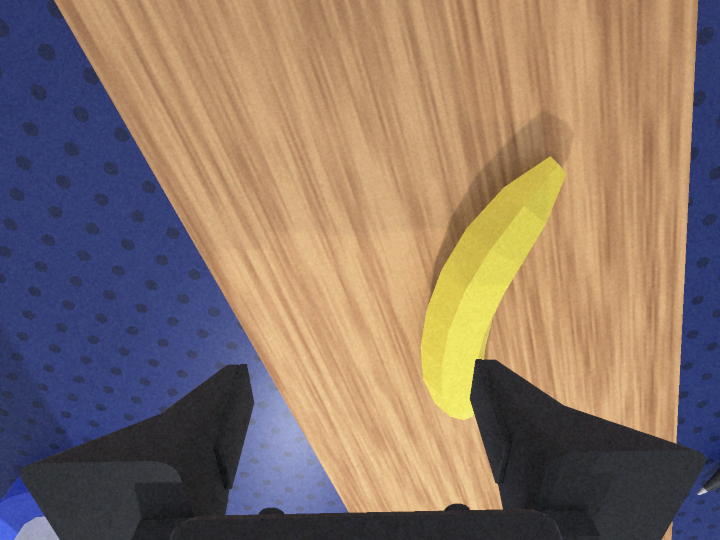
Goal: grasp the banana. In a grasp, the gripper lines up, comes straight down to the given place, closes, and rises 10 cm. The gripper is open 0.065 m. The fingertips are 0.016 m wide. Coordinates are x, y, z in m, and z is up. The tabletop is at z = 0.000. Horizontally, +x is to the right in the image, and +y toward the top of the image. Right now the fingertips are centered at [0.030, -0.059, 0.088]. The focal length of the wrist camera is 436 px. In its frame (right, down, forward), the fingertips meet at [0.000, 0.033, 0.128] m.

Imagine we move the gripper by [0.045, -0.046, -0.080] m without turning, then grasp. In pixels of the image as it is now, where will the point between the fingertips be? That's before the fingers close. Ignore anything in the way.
[449, 335]

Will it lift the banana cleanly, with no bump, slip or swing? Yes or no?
Yes

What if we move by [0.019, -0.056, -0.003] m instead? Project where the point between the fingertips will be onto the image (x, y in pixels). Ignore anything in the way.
[413, 489]

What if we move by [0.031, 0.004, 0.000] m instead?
[469, 371]

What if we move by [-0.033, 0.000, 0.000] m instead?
[248, 381]

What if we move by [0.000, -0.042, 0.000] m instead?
[361, 473]

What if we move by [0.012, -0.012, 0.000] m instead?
[399, 409]

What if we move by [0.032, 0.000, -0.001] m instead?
[467, 377]

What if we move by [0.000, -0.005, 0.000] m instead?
[361, 393]
